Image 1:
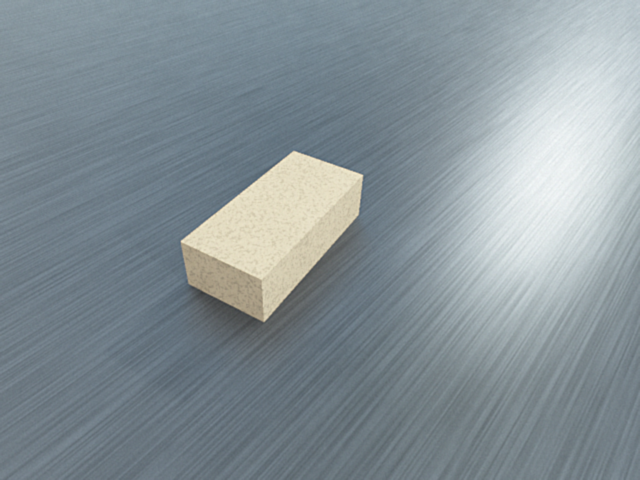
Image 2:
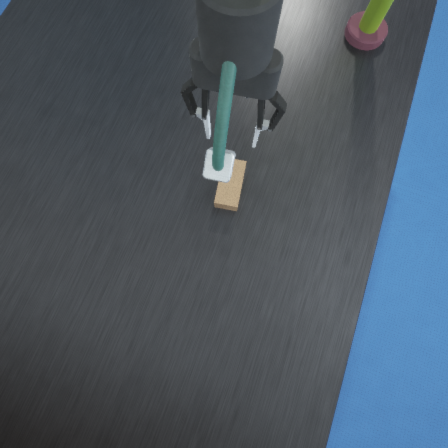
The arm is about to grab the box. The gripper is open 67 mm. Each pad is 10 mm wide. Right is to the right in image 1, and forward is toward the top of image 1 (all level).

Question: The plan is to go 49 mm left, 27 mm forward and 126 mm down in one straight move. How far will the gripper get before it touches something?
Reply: About 114 mm
